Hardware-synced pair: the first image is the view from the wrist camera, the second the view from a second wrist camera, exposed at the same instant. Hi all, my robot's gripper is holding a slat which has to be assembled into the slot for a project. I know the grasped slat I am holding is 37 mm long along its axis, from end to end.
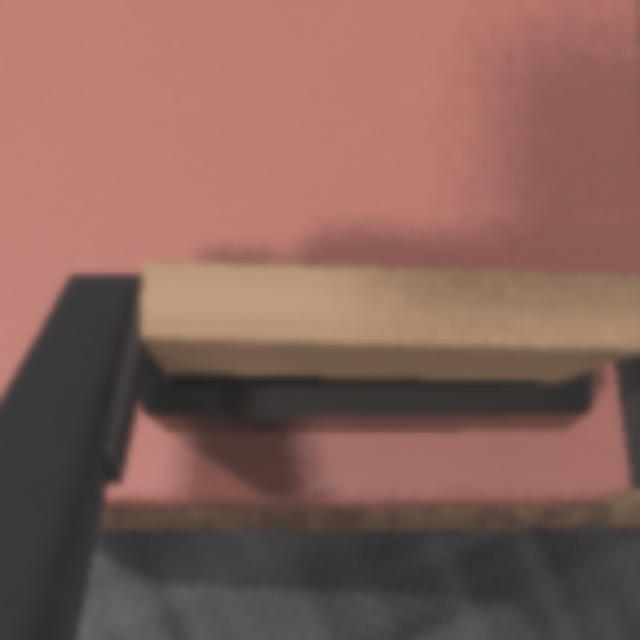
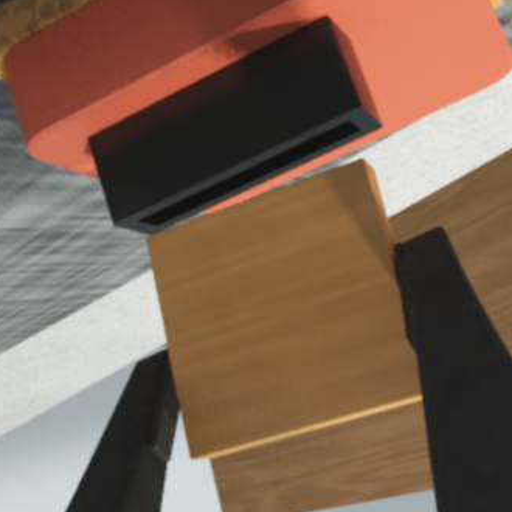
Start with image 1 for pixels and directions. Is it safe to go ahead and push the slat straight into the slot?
Not yet. Swing the slat's back end 4 deg left and 4 deg toward the top of the picture, pivoting on its leading end. Then push it straight in.
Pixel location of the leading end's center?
[364, 347]
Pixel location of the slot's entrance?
[366, 354]
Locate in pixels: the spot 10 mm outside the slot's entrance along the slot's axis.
[366, 339]
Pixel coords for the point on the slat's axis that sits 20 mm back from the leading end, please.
[380, 328]
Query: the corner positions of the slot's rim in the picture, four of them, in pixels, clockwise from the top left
[173, 324], [559, 322], [561, 384], [172, 386]
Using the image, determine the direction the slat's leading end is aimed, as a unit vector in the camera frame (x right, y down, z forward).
[-0.12, 0.14, 0.98]
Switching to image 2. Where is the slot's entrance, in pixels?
[247, 176]
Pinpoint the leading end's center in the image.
[257, 202]
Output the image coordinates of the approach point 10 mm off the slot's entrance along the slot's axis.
[266, 232]
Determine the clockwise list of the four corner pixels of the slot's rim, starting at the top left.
[137, 220], [349, 120], [361, 130], [156, 226]
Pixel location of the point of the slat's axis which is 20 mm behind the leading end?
[285, 320]
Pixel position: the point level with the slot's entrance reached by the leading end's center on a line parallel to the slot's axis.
[248, 175]
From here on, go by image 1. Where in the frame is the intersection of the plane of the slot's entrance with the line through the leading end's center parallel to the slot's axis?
[364, 354]
